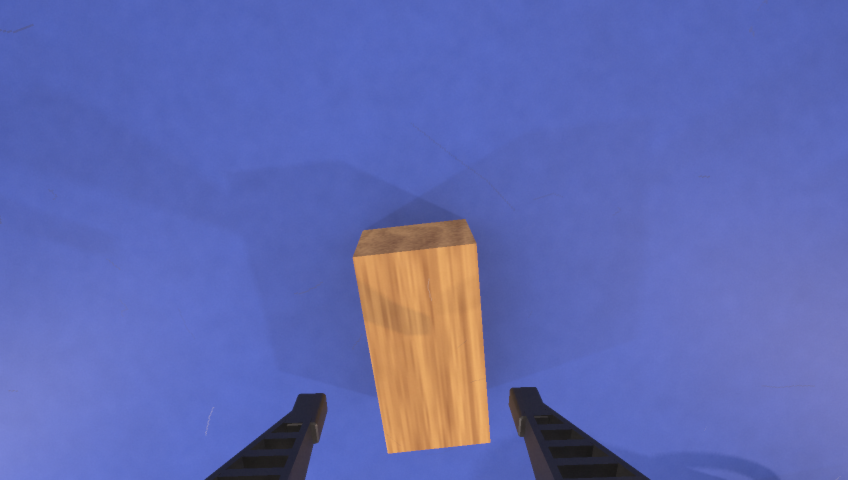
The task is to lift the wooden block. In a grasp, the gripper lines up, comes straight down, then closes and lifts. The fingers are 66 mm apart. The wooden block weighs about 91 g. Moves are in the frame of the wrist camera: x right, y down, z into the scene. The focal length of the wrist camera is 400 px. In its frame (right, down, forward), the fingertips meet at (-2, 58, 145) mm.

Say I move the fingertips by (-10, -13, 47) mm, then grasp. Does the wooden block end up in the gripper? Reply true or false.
false
